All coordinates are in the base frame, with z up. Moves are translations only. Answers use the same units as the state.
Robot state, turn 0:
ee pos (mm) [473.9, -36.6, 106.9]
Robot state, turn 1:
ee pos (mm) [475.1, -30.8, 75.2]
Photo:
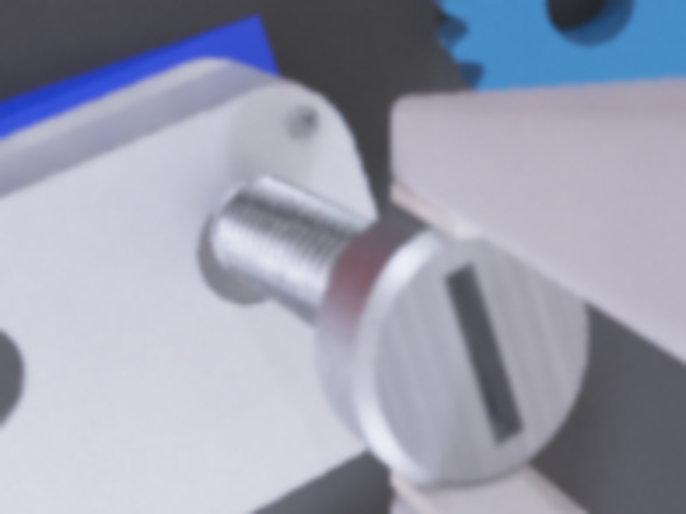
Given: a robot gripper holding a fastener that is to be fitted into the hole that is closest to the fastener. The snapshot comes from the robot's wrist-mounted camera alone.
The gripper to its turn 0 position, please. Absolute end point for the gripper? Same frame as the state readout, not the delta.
[473.9, -36.6, 106.9]
